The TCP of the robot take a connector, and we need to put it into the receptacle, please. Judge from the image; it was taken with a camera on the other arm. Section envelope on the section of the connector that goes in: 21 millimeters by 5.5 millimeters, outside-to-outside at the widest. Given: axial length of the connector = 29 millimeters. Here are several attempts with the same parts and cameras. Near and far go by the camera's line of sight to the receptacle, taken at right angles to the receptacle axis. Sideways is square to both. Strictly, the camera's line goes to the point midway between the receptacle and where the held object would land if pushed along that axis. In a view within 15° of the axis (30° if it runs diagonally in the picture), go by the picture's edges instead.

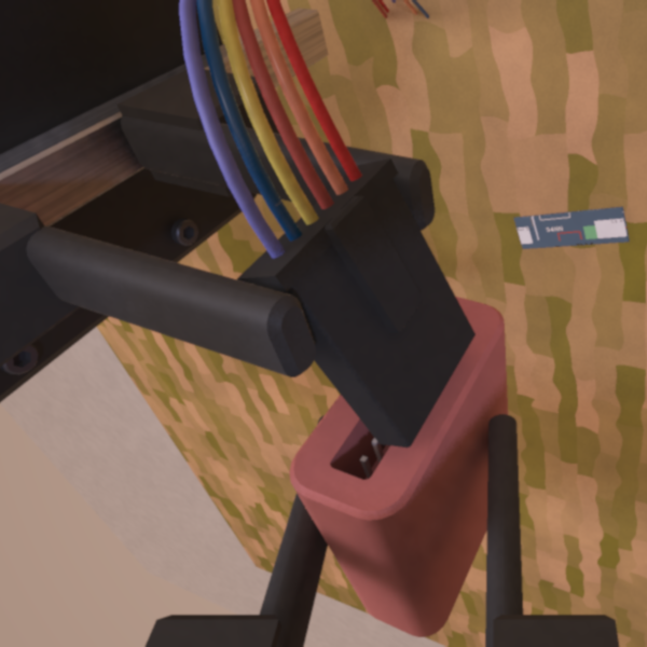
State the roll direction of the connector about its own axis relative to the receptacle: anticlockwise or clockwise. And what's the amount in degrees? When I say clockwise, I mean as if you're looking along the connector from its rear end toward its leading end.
0°

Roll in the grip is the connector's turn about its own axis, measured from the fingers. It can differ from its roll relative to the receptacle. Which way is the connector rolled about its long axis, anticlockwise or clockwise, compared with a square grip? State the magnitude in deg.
Clockwise, 1°

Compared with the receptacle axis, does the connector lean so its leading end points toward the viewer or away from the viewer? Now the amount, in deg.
Toward, 12°

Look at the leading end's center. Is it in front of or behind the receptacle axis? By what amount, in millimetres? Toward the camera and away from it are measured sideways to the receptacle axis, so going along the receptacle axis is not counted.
Behind, 0.3 mm

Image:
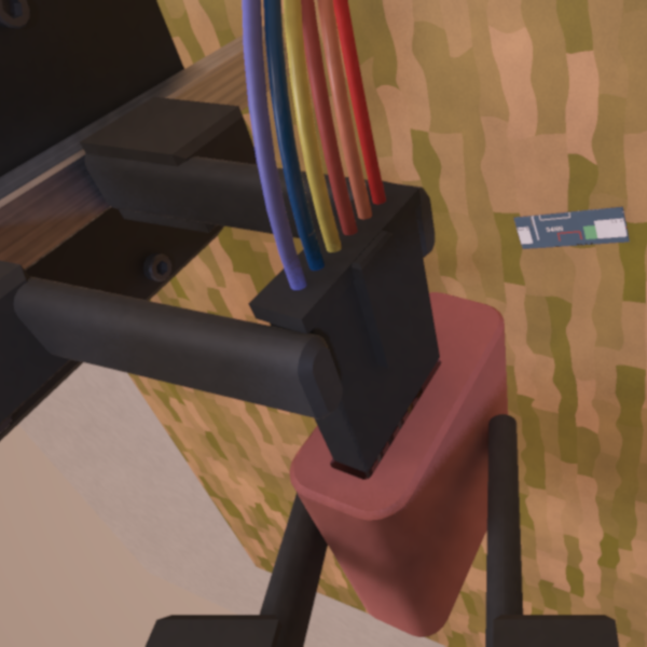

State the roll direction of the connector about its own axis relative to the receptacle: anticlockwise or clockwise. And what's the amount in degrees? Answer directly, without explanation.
0°

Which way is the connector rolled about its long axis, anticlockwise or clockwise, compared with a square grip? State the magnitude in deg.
Clockwise, 6°

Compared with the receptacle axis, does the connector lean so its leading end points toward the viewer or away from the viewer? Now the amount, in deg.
0°

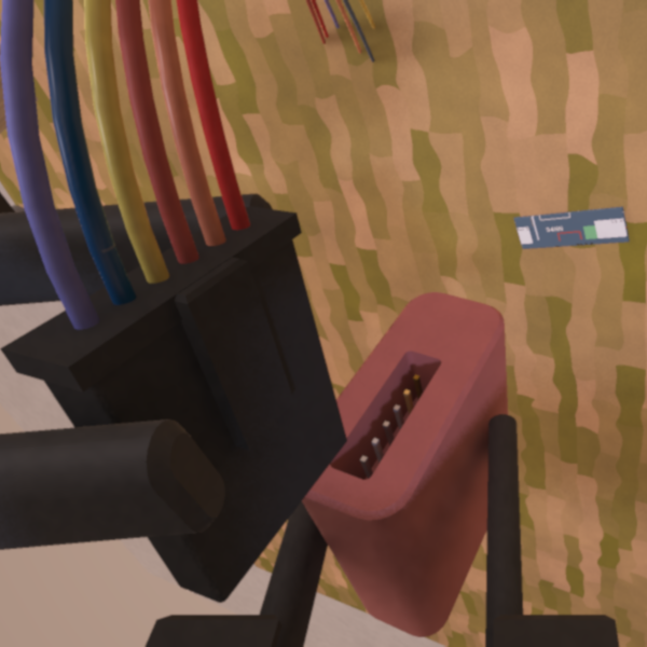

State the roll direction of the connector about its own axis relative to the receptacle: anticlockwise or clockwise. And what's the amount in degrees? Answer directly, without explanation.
Anticlockwise, 3°

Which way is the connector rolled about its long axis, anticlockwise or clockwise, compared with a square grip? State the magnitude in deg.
Clockwise, 24°

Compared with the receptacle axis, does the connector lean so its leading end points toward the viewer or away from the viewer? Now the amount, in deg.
Toward, 9°

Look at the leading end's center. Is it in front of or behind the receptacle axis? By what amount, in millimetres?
In front, 12.6 mm

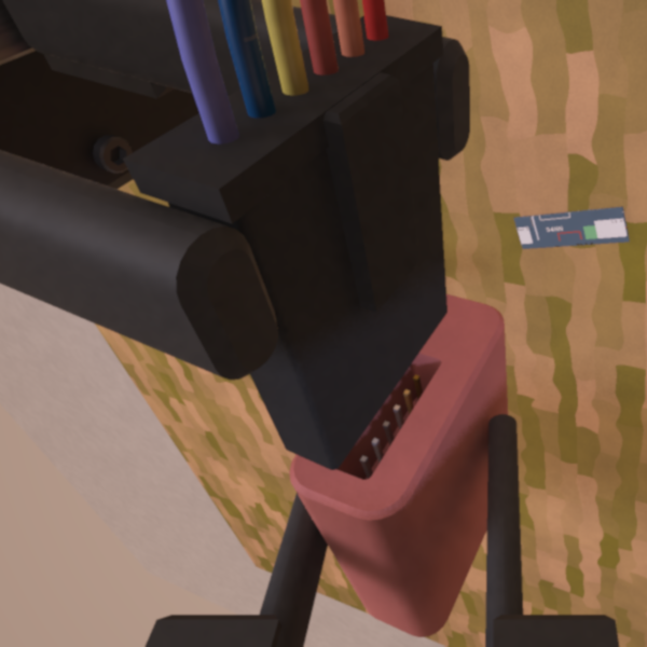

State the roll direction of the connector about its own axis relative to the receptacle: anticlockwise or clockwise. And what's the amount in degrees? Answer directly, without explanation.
Clockwise, 1°

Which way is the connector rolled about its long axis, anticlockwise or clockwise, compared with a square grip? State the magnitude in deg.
0°

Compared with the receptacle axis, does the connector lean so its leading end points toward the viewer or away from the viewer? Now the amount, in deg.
Away, 3°

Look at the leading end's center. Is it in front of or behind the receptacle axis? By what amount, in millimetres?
In front, 12.9 mm

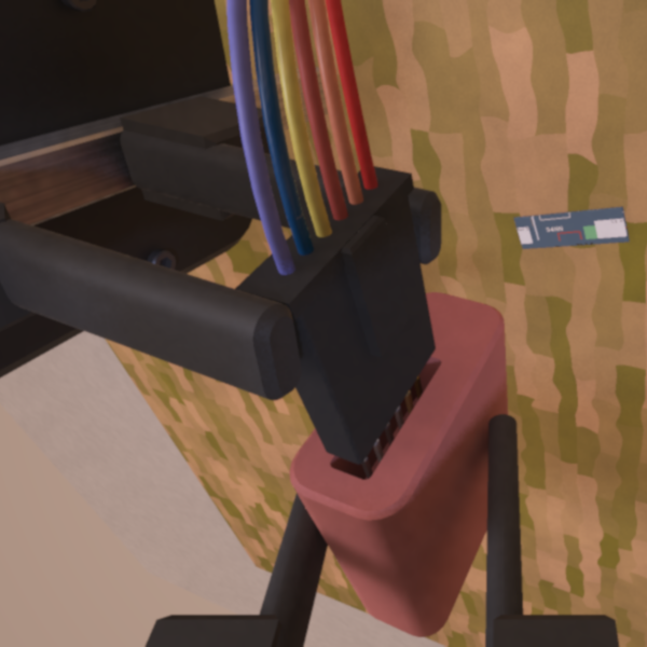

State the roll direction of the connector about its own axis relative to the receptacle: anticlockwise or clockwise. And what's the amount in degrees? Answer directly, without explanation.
0°

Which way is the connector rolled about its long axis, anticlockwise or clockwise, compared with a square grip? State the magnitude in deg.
0°

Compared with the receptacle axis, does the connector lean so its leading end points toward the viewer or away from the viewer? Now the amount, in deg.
0°

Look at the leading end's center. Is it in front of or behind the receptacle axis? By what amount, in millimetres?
Behind, 0.1 mm

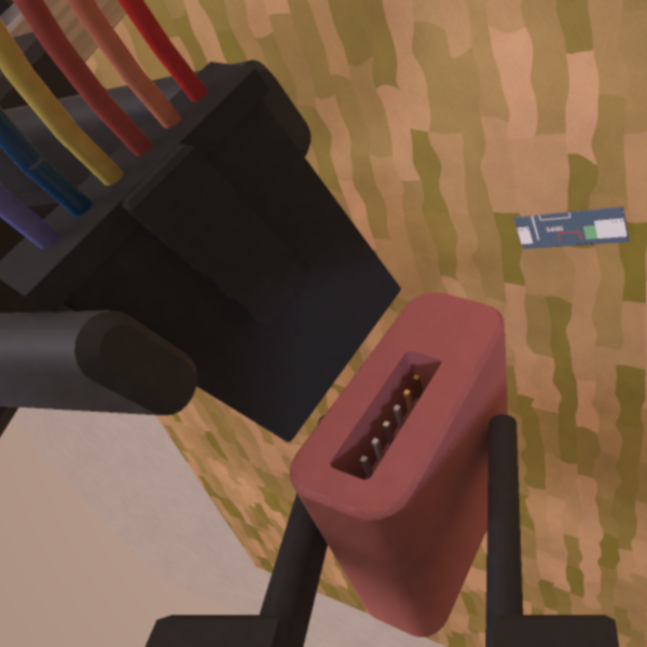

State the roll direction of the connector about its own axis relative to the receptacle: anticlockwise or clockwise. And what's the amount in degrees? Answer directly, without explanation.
Clockwise, 11°

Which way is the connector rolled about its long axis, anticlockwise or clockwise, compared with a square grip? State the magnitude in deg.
Clockwise, 22°

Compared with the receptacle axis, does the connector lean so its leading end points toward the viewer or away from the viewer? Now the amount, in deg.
Away, 4°

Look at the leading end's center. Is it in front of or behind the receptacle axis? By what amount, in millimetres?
In front, 3.6 mm

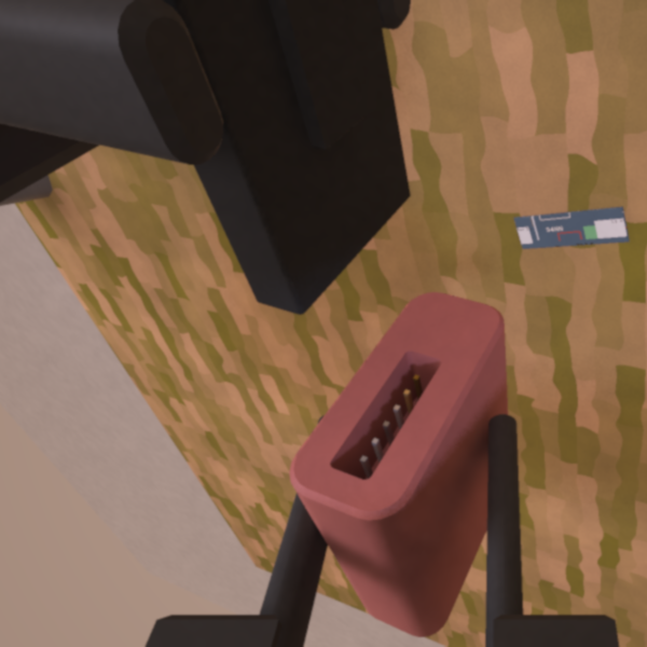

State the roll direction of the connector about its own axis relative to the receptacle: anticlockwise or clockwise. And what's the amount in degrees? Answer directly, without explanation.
0°

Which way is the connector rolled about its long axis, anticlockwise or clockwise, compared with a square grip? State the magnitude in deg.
0°

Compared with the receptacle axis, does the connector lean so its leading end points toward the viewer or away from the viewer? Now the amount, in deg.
0°

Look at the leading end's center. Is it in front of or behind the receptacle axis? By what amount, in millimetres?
0.0 mm

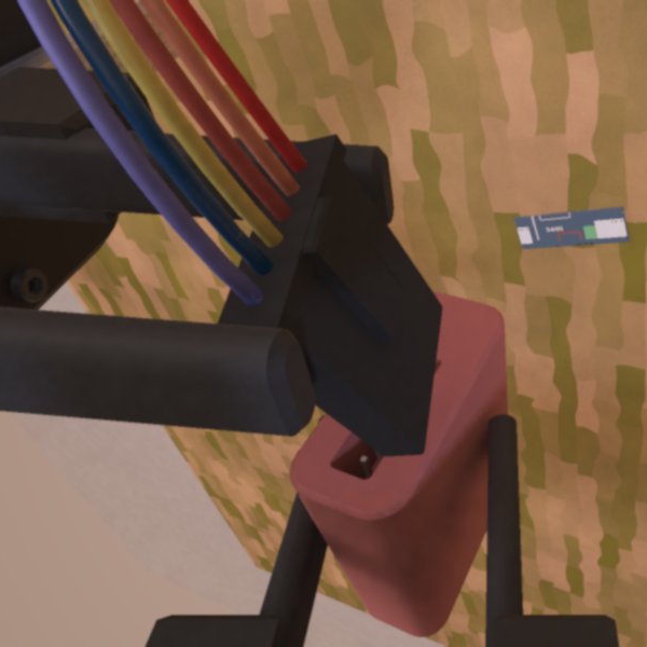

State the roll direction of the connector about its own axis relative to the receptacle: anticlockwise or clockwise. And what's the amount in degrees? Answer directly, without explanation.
Anticlockwise, 17°

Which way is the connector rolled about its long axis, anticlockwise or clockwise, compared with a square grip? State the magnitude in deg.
Clockwise, 2°

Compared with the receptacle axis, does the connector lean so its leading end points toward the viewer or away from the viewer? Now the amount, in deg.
Away, 6°

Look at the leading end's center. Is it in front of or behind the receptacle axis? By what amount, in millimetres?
In front, 3.2 mm
